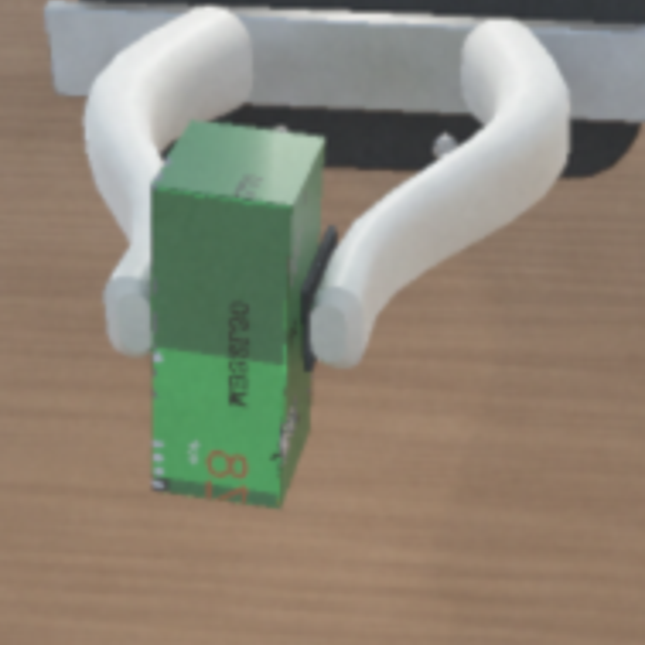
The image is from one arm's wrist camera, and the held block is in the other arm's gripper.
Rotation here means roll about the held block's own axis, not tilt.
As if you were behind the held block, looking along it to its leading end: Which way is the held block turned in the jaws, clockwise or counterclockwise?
Counterclockwise
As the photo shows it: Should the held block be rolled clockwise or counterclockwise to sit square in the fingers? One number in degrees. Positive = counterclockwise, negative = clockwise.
5
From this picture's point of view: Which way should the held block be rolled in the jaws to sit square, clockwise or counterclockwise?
Counterclockwise
